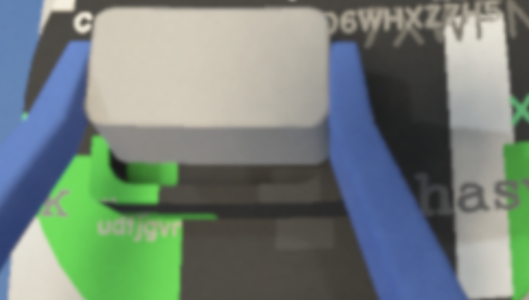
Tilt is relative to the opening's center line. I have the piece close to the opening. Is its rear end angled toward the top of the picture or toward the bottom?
Top
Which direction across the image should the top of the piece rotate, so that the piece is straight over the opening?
Left
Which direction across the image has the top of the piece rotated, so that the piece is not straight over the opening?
Right
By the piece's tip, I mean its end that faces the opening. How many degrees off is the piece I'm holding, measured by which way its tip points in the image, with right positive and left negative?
-8°
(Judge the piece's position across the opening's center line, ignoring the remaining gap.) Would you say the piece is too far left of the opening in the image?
No
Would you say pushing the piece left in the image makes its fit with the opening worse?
No
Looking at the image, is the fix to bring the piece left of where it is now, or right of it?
The fix is to bring it left.
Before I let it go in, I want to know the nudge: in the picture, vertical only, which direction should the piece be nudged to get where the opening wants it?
Up
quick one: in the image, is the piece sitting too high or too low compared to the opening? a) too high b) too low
b
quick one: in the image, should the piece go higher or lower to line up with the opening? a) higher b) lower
a
